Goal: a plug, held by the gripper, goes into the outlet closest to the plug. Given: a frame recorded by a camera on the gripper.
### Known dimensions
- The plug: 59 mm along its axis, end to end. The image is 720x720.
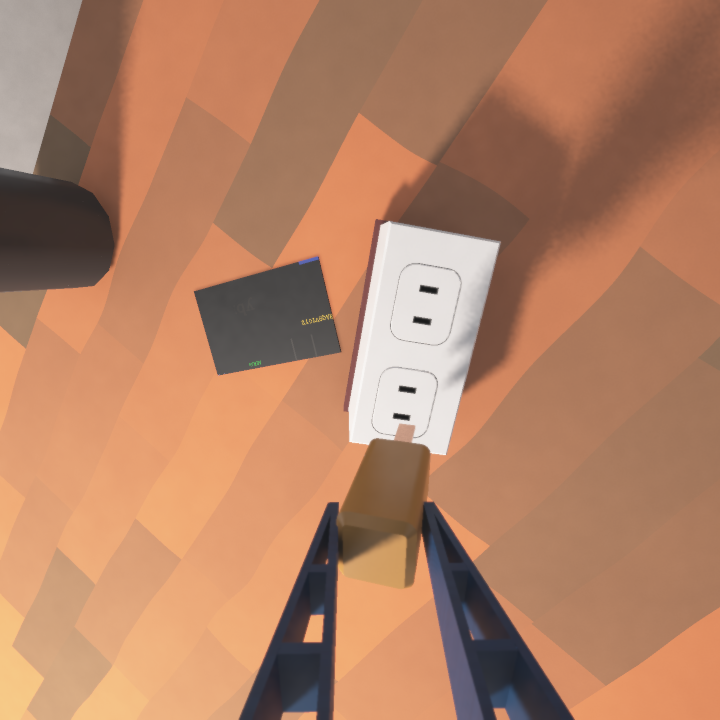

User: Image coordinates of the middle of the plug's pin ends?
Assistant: (406, 439)
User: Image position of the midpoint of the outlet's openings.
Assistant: (404, 403)
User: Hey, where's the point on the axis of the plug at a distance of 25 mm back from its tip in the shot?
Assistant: (396, 478)
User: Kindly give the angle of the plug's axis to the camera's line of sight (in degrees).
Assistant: 32°
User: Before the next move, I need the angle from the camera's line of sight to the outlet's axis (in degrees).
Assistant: 24°
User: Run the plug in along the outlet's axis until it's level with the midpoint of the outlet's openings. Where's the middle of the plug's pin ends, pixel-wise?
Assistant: (400, 420)
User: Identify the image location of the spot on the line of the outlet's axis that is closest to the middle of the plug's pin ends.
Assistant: (411, 421)
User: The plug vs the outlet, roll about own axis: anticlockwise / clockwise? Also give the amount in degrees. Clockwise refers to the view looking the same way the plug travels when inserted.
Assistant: Anticlockwise, 9°
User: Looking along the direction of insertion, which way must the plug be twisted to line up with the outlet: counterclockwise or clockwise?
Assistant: clockwise
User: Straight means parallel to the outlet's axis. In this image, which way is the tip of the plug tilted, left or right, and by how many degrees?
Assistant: Right, 17 degrees
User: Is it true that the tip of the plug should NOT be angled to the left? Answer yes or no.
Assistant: no
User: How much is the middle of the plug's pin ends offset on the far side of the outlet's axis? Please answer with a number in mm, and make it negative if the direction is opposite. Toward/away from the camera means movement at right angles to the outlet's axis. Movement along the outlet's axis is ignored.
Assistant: 6.9
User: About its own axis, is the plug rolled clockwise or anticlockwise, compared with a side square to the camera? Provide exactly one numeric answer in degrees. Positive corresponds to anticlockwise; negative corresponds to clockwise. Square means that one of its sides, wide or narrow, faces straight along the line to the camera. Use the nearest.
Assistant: 11
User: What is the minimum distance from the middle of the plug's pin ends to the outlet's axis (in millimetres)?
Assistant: 7.9 mm
